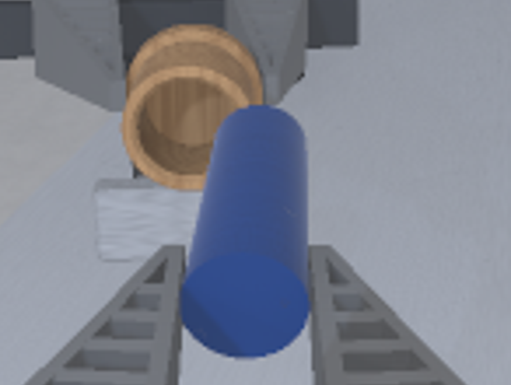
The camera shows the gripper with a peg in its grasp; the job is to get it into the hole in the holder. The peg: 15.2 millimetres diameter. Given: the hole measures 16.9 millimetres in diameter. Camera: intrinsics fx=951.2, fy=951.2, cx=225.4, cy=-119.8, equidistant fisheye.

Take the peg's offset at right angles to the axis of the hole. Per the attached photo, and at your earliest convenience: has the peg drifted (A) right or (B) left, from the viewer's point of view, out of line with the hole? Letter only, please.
A

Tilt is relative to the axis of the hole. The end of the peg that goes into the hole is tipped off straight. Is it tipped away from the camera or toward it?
toward

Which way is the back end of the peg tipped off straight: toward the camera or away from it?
The back end is tipped away from the camera.

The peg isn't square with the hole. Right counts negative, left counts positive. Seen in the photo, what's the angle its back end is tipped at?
3°

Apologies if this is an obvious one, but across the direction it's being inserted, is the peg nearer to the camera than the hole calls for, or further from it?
further

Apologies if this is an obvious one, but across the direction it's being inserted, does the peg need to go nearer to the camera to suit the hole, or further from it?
nearer

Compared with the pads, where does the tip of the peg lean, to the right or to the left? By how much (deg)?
Right, 3 degrees

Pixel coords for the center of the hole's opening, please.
(188, 130)

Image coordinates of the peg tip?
(260, 147)

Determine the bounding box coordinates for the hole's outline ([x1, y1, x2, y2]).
[136, 82, 239, 177]

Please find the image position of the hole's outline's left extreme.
(136, 128)

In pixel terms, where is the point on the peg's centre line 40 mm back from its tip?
(247, 272)

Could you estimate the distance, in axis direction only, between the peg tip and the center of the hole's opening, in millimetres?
0.7 mm

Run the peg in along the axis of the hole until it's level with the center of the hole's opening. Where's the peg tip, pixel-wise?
(260, 146)

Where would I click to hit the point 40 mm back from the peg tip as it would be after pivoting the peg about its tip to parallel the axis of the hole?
(267, 263)
